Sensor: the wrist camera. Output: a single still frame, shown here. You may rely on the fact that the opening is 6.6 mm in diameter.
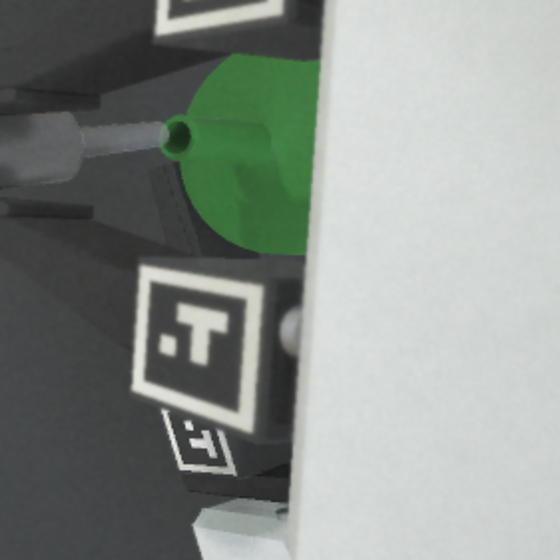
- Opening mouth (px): (176, 137)
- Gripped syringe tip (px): (159, 134)
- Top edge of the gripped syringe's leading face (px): (159, 121)
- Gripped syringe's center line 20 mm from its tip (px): (65, 144)
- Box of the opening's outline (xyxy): [162, 121, 190, 154]
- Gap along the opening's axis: 7 mm
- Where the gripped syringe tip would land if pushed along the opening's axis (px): (190, 136)
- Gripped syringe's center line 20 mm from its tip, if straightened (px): (74, 127)

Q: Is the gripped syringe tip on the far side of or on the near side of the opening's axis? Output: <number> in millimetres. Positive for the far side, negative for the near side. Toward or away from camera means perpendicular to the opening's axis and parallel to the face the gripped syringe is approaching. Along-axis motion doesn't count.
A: -3

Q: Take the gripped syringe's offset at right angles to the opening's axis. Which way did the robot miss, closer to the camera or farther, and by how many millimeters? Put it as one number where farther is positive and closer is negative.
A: -3 mm

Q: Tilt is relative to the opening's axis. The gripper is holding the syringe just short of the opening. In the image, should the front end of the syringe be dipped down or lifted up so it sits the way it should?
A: down

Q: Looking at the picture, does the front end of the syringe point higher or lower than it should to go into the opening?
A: higher

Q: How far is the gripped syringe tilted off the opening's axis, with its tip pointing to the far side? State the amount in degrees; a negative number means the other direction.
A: -6
